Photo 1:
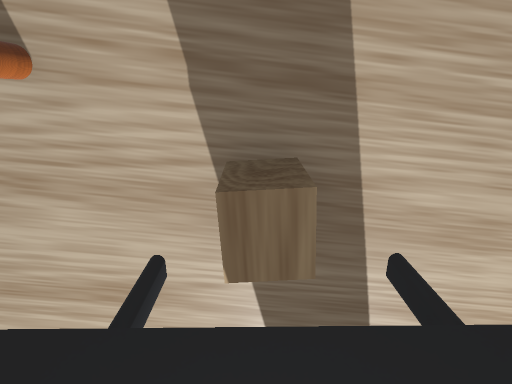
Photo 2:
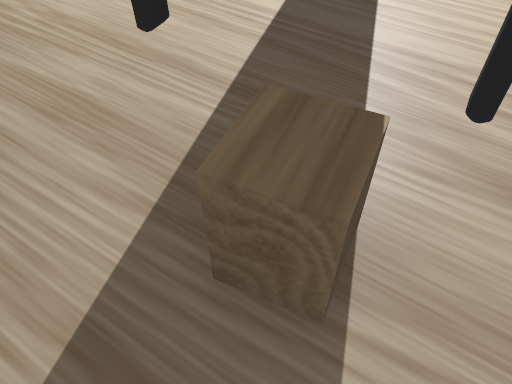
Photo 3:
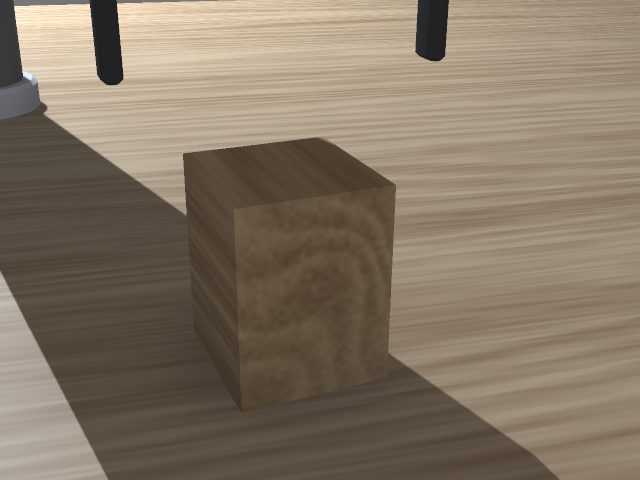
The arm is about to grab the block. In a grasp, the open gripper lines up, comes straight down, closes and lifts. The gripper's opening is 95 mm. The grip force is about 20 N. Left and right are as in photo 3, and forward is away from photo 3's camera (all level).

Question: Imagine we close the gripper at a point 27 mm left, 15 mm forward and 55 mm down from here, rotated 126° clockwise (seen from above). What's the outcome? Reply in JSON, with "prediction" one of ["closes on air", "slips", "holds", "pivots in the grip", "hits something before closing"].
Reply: {"prediction": "slips"}
